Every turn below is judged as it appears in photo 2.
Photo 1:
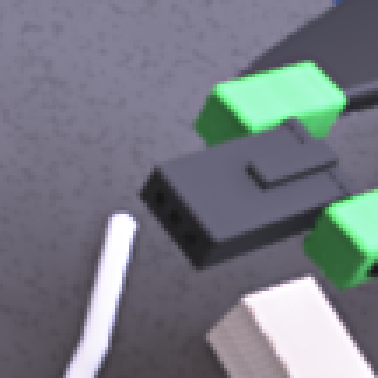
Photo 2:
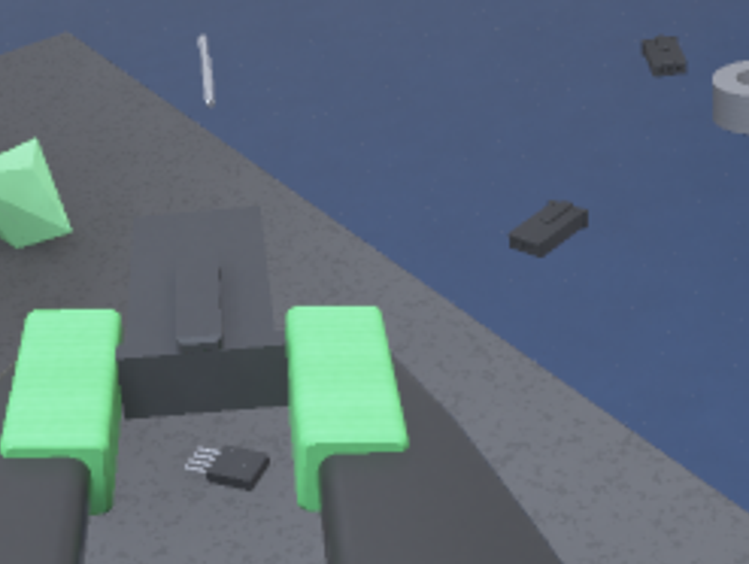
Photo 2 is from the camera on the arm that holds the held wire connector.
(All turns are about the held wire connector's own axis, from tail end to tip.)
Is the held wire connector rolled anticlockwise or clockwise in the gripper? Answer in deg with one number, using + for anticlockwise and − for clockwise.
4
